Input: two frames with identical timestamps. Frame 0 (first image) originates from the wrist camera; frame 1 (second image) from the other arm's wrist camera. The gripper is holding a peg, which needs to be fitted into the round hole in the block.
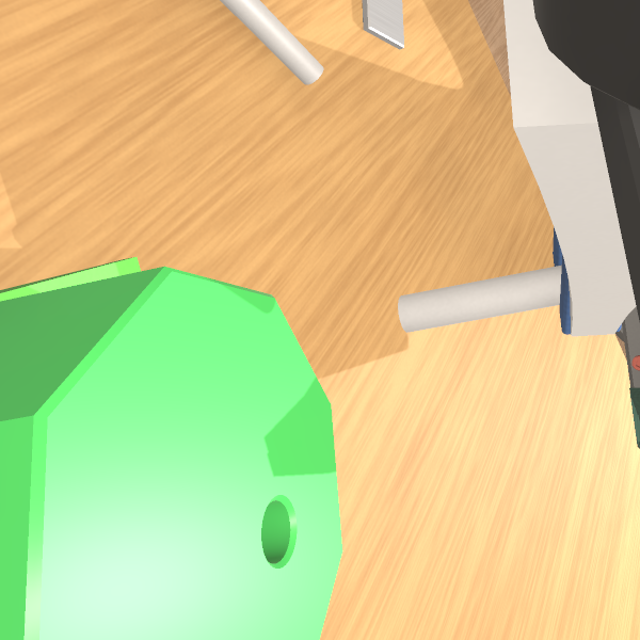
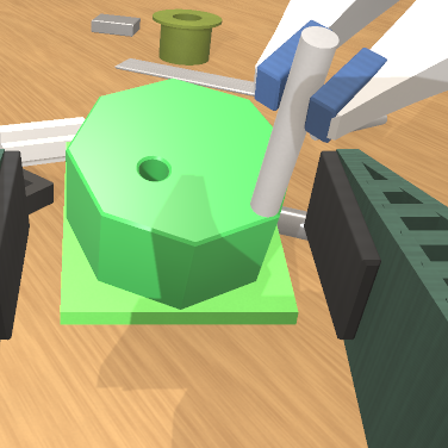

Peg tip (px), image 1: [404, 314]
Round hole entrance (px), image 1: [279, 530]
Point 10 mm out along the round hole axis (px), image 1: [339, 522]
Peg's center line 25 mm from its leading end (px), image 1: [530, 290]
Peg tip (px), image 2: [264, 205]
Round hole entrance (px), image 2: [154, 168]
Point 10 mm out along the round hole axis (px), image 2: [157, 144]
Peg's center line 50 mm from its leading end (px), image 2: [319, 40]
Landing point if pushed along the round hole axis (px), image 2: [250, 249]
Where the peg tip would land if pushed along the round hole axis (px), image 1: [317, 330]

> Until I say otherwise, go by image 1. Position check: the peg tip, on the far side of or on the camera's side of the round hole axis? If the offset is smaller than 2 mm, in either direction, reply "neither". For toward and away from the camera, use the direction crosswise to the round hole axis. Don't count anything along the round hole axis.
Far side

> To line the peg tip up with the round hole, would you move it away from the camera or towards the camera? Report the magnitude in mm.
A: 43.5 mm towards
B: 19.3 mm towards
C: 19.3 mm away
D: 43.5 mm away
B

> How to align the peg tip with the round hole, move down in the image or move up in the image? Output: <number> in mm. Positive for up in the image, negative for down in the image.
-32.7
